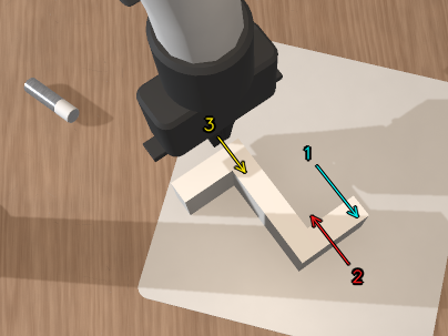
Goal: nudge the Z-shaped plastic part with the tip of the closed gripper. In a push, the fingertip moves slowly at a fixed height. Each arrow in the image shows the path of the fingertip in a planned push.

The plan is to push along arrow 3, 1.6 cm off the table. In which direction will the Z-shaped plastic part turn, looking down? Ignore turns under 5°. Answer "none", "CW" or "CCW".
none
